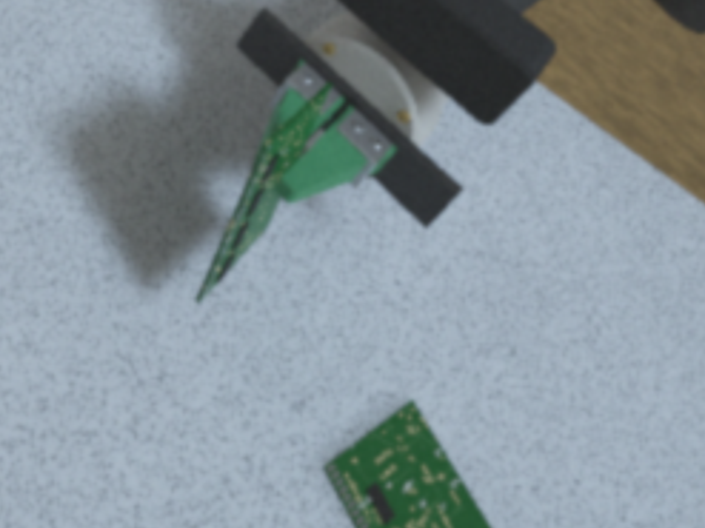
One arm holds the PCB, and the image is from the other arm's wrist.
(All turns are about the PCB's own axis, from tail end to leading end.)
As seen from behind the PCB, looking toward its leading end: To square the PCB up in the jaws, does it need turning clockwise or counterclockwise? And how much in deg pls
counterclockwise, 11.1°
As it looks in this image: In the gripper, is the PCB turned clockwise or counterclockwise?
counterclockwise
